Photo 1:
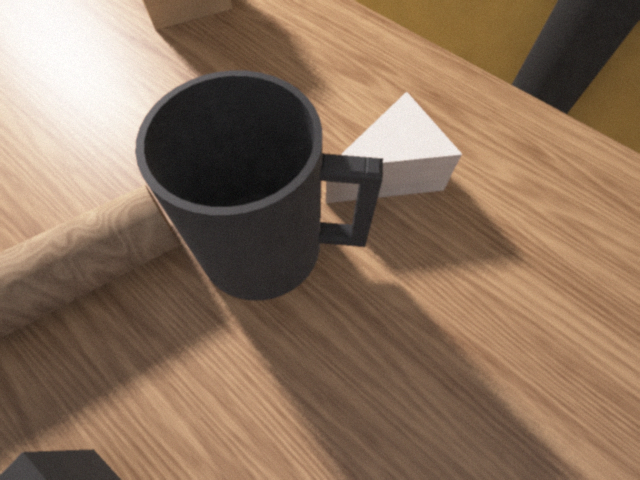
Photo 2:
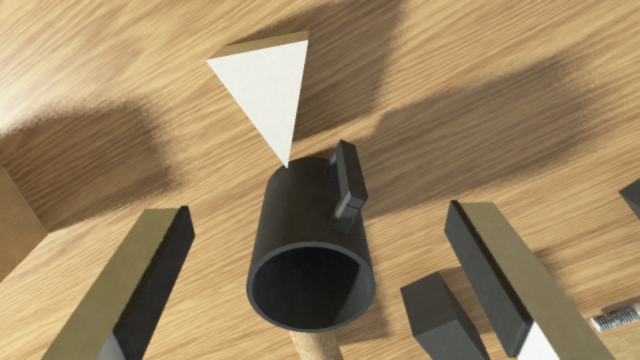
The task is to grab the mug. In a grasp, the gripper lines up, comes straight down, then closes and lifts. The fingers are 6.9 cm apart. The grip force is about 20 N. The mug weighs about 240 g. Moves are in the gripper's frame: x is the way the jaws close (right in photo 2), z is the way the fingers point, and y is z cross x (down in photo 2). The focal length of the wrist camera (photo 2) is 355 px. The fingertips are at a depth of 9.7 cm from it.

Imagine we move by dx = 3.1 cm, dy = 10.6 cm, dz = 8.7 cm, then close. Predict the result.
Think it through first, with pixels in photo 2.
Open fingertips: (312, 269) and (420, 267)
Their height above the table: 8.9 cm
Way in: clear.
The fingers overlap it by 1.4 cm from their tips.
Width at the pads: 0.4 cm
Once gripped, the pads press on it about 5° from head-on.
Weight: about 240 g
Center of mass: (314, 224), 3.6 cm horizontally from the middle of where it's gripped
The pads can hold that.
Answer: It's held firmly, and lifts cleanly.
